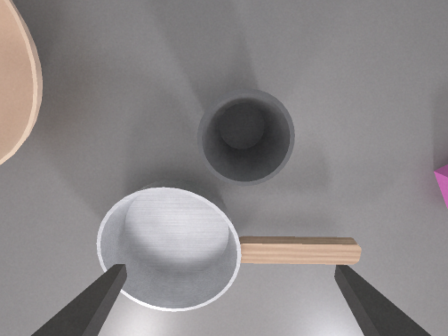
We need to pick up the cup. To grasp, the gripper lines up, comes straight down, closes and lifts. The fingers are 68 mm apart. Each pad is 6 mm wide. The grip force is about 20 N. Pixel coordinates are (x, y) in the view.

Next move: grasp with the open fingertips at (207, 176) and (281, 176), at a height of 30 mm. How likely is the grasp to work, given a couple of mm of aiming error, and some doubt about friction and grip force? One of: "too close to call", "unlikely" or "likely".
unlikely
